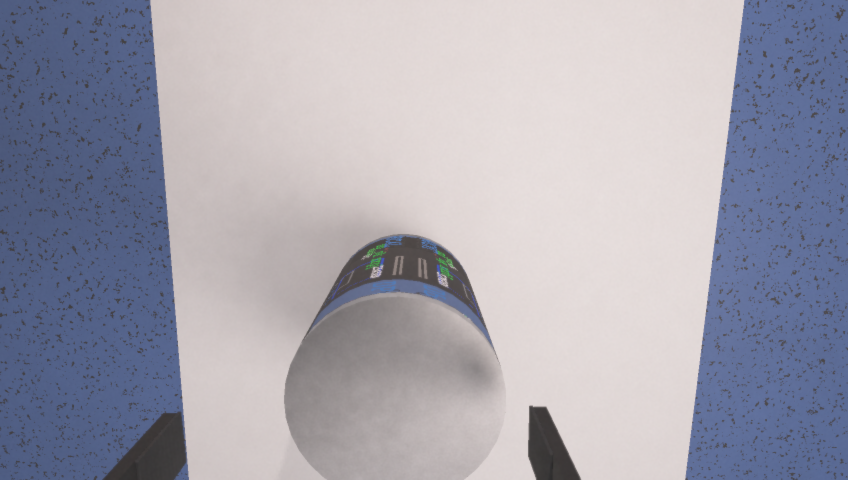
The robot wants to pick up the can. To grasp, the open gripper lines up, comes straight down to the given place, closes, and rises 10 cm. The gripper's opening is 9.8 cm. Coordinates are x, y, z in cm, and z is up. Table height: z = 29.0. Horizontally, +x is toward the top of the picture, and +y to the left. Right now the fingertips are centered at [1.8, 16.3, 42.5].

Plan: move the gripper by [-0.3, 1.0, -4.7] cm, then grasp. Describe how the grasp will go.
A finger hits the can on the way in.

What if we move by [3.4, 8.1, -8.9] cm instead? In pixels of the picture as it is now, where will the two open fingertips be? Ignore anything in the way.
[78, 252] and [304, 249]
